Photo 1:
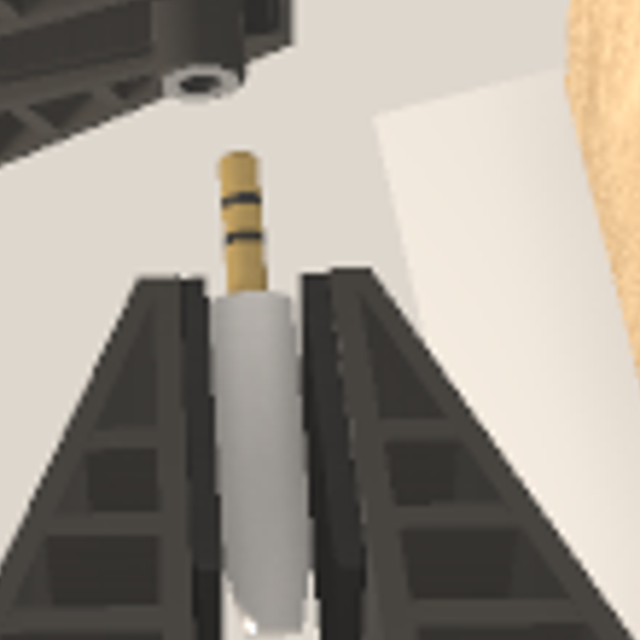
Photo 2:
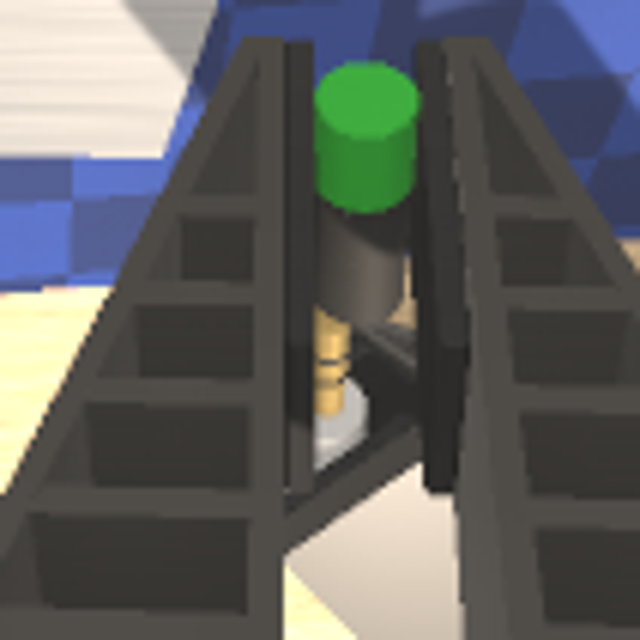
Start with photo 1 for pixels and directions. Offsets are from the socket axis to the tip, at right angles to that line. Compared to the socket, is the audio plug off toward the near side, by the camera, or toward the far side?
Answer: Toward the far side, 1.2 mm.
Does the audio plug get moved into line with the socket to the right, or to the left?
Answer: left
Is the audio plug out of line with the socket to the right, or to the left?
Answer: right
